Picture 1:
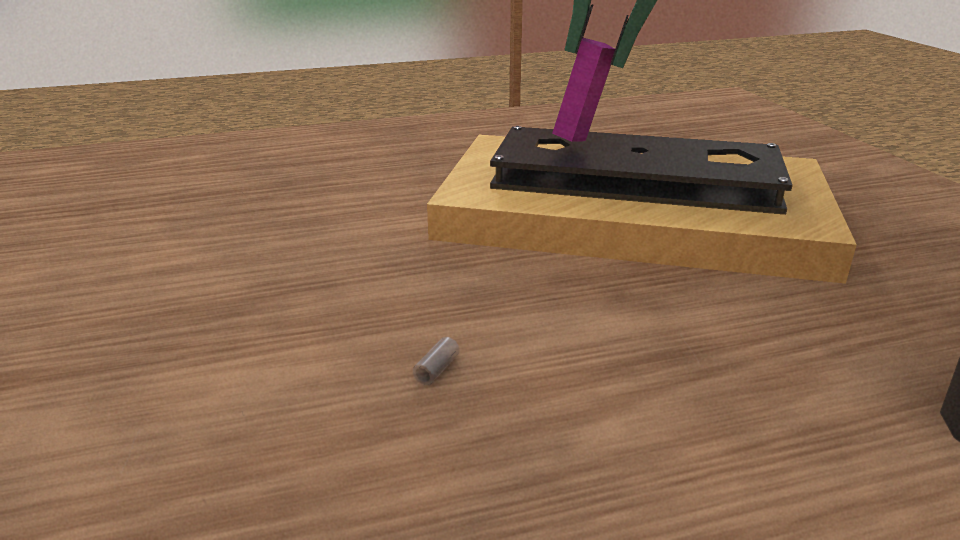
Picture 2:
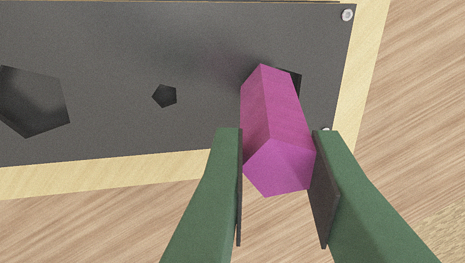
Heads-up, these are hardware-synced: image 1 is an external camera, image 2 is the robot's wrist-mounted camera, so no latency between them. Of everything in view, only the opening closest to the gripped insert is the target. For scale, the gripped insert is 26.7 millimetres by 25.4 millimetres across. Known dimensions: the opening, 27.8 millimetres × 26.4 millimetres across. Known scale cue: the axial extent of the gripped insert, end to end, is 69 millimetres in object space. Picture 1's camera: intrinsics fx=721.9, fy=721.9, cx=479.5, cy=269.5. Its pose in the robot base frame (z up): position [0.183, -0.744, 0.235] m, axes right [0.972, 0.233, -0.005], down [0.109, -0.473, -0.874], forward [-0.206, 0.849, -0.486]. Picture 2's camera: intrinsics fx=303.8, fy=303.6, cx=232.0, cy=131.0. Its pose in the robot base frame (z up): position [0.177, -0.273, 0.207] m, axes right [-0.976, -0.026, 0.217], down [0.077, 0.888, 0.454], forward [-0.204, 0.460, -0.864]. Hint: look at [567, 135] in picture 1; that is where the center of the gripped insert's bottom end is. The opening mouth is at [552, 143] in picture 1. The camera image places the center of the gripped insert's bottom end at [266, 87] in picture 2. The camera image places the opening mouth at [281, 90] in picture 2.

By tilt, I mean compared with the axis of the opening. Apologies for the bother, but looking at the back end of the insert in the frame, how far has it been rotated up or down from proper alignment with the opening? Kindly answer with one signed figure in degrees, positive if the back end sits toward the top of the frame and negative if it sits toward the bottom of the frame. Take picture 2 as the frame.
-5°
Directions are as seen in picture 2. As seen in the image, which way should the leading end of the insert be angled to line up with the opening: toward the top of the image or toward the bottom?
bottom
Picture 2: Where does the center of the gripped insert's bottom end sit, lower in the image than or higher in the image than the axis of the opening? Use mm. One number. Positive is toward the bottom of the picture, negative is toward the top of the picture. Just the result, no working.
-6
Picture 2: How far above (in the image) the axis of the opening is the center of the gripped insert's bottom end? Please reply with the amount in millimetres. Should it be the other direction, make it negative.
6
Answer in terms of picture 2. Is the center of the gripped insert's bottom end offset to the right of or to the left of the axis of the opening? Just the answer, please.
left
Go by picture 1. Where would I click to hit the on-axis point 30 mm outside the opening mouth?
[553, 105]
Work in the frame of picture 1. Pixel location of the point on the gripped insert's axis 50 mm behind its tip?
[588, 70]
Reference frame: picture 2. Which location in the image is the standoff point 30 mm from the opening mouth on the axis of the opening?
[302, 110]
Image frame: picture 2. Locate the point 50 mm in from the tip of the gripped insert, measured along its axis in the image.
[274, 139]
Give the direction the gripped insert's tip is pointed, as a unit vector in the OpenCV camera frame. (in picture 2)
[0.03, -0.54, 0.84]
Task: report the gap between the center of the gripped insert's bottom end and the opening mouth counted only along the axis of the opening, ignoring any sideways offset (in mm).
9 mm
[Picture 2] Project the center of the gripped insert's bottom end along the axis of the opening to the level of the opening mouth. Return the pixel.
[261, 82]
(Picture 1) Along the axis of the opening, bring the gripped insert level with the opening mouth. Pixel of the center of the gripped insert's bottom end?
[567, 147]
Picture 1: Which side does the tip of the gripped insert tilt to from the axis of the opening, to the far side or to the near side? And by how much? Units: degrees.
near side, 4°
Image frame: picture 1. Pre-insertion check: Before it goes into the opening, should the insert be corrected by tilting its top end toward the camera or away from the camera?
Its top end should be tilted 4° toward the camera.
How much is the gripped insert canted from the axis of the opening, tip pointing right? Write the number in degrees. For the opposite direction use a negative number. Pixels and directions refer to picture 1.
-15
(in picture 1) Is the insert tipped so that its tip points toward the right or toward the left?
Its tip points toward the left.
